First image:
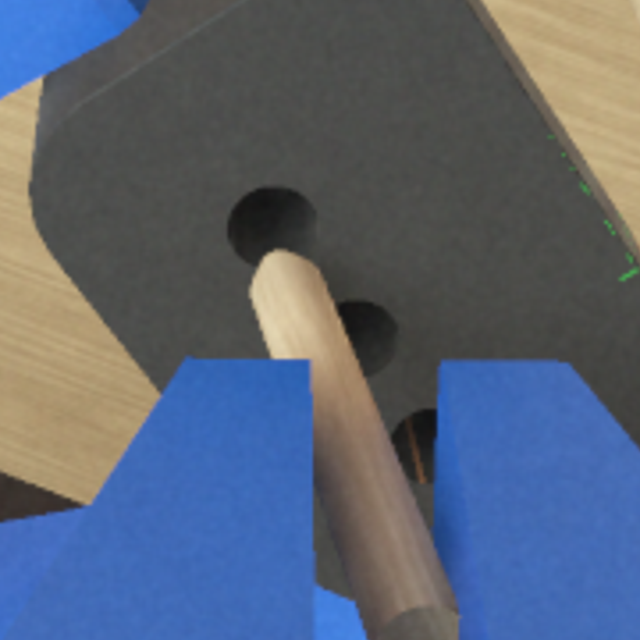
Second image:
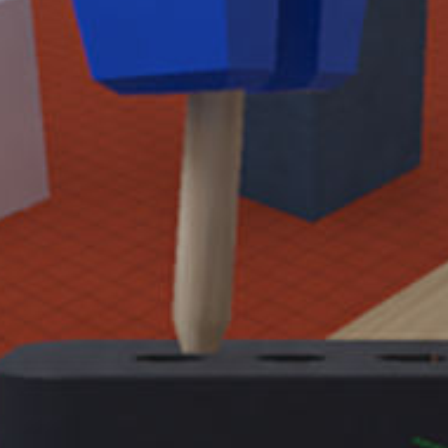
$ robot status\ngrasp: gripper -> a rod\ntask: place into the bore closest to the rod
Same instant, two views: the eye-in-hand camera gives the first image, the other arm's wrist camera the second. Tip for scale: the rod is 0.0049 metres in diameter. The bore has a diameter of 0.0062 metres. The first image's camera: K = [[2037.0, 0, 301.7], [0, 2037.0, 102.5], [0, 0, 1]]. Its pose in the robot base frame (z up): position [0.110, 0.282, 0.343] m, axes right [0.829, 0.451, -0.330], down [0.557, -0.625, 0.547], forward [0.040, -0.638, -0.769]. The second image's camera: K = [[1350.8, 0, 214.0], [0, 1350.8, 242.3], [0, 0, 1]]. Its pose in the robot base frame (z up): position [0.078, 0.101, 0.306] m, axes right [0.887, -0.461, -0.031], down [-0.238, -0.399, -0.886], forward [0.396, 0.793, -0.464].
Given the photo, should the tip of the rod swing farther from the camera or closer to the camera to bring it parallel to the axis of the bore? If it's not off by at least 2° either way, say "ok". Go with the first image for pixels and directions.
ok
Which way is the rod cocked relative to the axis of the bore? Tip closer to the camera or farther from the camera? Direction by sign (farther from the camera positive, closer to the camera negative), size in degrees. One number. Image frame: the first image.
-1
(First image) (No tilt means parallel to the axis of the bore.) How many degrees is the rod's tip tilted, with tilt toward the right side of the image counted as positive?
-6°
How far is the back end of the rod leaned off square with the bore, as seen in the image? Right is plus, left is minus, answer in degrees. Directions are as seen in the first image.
6°
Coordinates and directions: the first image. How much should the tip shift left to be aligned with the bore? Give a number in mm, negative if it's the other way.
0.1
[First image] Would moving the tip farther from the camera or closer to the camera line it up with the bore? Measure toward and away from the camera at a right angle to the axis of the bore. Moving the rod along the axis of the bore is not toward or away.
Closer
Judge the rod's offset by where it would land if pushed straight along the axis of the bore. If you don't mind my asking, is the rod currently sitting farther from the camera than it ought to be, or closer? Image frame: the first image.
farther
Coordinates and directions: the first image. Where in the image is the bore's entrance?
(273,228)
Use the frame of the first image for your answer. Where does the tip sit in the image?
(279,269)
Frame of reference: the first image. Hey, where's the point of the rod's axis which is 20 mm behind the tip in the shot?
(338,423)
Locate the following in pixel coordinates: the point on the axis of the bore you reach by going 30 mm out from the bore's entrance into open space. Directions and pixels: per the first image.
(306,471)
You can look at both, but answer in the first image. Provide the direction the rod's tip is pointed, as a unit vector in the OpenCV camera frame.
[-0.18, -0.38, 0.91]
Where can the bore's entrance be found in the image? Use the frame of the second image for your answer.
(169,358)
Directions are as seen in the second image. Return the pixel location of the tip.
(199,353)
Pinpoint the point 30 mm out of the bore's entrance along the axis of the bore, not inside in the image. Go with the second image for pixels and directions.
(169,3)
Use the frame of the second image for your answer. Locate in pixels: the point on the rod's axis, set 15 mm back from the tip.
(210,176)
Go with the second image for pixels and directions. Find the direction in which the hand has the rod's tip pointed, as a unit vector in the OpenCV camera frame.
[-0.06, 1.00, -0.07]
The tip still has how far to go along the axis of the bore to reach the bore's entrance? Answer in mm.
0.5 mm
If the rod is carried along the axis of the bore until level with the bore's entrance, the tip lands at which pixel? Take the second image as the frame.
(199,359)
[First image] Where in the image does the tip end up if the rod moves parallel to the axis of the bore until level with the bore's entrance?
(279,265)
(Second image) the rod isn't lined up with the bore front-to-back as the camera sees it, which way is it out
forward, toward the camera
